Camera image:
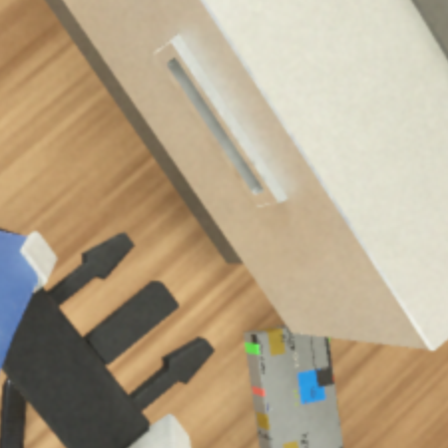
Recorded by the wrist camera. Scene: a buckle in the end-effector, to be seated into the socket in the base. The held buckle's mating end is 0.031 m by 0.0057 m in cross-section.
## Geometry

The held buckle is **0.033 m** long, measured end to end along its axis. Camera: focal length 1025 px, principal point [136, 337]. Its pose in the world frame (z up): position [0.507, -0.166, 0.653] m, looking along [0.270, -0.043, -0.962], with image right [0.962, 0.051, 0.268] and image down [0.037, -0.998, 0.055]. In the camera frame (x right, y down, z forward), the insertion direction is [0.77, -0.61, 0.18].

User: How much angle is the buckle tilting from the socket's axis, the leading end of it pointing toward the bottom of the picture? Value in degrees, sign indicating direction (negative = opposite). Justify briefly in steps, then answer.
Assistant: Leading end at [167, 292]
30 mm back along its center line: [41, 394]
If it were straight, that would be at [39, 392]
The difference has a component of 3.9 px toward the bottom of the picture
At about 5.51 px/mm, that's 3.9 / 5.51 = 0.7 mm
Its rear end leans asin(0.7 / 30) = 1° that way, so its leading end points toward the top of the picture
Answer: -1
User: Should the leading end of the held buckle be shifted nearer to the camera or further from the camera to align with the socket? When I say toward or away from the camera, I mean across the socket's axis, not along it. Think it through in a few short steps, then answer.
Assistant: Leading end at [167, 292], socket at [215, 127]
Gap along the axis ≈ 29.8 mm
Pushed straight in, it lands at [287, 198]
Its miss has a component of 15.0 px nearer to the camera
Scale that way ≈ 1.9 px/mm
Offset = 15.0 / 1.9 = 7.9 mm
Answer: further
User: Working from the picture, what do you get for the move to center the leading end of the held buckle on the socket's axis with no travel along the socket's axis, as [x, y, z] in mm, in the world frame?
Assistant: [-11.5, 13.8, -10.6]
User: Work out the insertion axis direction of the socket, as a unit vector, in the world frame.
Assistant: [0.77, 0.64, 0.00]
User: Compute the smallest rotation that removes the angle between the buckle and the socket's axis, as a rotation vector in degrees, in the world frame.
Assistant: [-2, 2, -2]
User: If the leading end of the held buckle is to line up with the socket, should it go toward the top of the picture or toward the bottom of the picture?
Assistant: up
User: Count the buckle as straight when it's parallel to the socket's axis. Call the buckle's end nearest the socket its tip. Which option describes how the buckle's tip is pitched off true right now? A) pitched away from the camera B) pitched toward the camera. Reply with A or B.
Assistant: B
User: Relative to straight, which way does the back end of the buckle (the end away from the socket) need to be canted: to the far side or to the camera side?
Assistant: Camera side
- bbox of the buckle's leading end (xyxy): [118, 232, 215, 351]
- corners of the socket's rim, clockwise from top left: [165, 63], [175, 56], [265, 192], [253, 194]
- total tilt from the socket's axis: 3°
